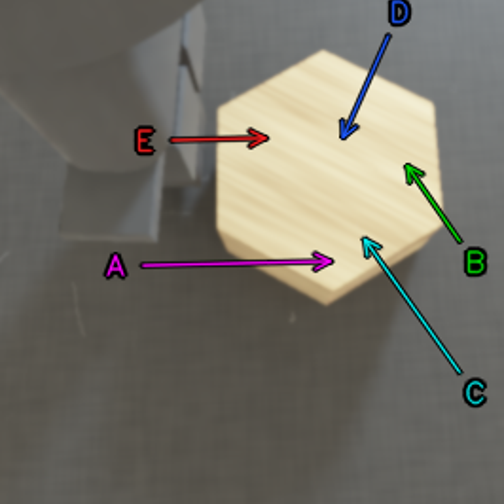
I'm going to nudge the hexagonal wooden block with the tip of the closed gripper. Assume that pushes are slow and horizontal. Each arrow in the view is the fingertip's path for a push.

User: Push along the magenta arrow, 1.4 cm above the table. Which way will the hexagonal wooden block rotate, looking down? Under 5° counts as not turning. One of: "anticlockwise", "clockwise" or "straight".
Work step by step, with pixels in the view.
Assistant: The push goes from (142, 265) to (330, 261).
In the view, it goes mostly right.
The center of mass is at (324, 181).
The push's line passes below the center of mass.
Pushing right, below the center of mass, turns it counterclockwise.
Answer: anticlockwise
